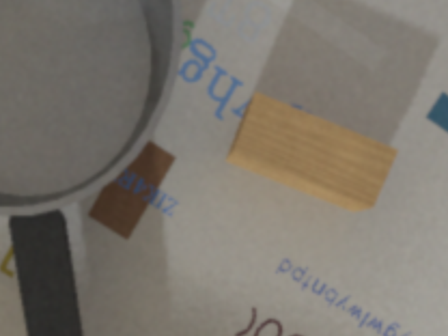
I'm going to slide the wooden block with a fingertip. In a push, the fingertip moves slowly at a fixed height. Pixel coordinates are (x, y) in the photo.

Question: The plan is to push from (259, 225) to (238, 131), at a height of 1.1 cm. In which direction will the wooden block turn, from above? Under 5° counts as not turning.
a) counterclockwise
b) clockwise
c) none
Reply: b
